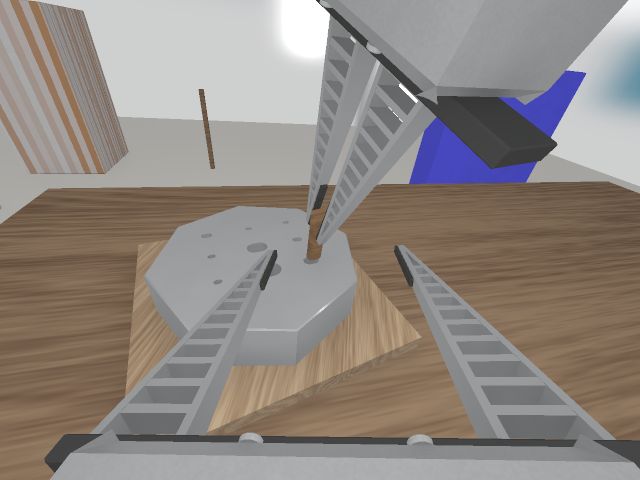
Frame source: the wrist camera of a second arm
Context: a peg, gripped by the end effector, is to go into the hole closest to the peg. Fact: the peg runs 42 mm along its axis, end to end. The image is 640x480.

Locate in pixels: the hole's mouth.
[311, 259]

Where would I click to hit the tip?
[313, 255]

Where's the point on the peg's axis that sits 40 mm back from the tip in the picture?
[319, 215]

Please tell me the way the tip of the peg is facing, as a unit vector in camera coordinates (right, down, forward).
[-0.11, 0.70, 0.70]

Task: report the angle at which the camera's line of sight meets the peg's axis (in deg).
42.1°

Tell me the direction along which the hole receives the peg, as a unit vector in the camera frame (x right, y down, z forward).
[-0.09, 0.81, 0.57]

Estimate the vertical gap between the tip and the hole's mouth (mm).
5 mm

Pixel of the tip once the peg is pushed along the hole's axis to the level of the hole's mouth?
[313, 261]

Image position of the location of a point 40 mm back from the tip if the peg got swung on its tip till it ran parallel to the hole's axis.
[317, 209]

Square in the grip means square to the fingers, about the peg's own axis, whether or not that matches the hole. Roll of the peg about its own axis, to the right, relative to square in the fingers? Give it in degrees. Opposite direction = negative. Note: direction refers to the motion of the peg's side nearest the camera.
0.3

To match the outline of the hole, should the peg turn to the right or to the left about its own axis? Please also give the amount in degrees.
Left, 1.7°

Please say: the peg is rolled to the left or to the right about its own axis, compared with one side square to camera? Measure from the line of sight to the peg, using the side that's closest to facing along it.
Right

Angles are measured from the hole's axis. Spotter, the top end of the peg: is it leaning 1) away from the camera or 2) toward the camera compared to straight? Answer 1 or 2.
2
